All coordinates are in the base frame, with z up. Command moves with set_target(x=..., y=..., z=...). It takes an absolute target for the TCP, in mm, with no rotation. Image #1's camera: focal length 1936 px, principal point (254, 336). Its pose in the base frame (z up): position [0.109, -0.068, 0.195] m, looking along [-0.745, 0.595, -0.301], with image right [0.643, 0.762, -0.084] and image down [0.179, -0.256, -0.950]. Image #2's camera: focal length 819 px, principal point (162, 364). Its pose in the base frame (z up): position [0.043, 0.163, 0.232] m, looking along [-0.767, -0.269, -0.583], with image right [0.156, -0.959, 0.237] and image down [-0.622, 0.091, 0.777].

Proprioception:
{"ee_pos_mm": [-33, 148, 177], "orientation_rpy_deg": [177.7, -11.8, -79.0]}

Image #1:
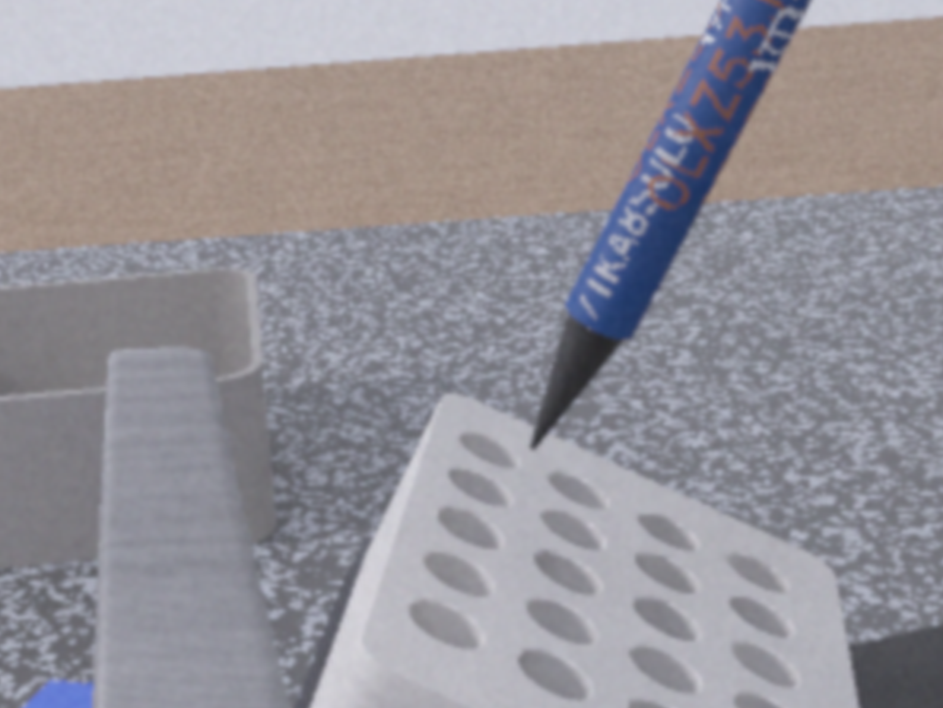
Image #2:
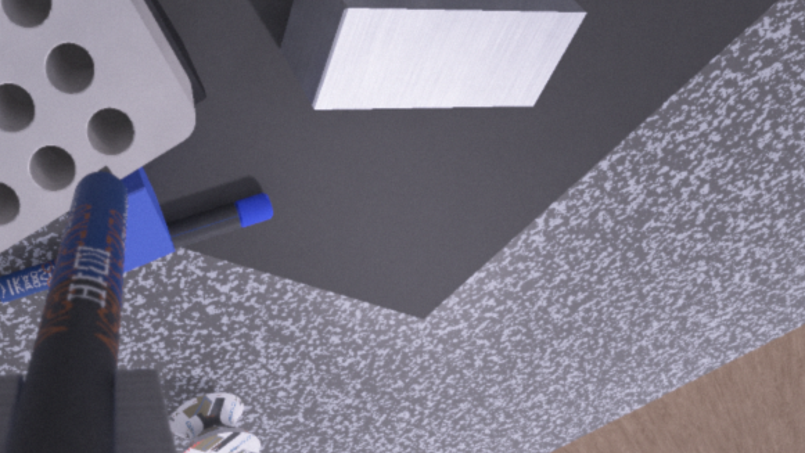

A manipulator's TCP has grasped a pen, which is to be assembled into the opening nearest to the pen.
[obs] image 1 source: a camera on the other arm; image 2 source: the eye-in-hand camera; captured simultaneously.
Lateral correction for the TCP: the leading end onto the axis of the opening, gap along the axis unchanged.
set_target(x=-33, y=149, z=177)
